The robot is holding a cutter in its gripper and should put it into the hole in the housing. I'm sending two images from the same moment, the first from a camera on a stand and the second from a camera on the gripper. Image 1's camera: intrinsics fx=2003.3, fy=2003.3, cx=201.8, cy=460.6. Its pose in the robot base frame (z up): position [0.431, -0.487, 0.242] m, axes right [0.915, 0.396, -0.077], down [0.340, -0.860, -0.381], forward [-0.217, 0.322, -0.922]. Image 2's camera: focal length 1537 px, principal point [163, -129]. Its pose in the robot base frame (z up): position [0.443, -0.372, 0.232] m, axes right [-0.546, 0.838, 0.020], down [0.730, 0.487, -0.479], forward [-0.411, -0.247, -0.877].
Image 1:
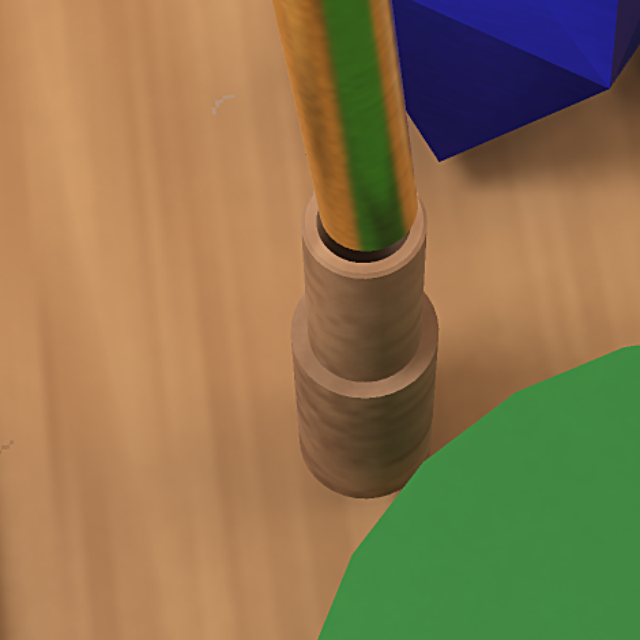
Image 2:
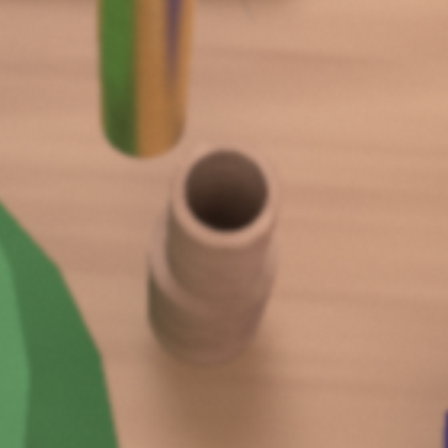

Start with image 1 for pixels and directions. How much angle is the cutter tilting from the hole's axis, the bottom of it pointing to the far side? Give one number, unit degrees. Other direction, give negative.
1.0
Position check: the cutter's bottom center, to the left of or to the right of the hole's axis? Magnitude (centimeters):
0.1 cm right
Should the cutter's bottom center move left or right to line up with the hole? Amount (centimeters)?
0.1 cm left
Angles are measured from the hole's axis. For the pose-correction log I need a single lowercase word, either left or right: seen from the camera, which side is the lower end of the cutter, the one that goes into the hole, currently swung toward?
right
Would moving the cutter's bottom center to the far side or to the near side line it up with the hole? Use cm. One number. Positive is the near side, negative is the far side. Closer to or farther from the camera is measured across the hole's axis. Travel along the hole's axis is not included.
-1.0
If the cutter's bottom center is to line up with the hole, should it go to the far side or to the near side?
Far side
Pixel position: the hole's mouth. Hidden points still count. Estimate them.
[363, 220]
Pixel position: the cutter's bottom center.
[369, 211]
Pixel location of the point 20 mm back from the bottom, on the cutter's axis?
[349, 98]
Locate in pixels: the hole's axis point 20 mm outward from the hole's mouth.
[363, 117]
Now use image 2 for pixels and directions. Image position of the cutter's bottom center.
[143, 121]
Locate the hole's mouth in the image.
[226, 190]
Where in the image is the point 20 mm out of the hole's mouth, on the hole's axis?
[236, 133]
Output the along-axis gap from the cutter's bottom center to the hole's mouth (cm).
1.9
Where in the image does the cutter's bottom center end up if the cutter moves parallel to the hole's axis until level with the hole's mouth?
[141, 178]
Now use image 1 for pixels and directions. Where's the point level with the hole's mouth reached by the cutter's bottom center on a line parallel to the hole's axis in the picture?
[369, 305]
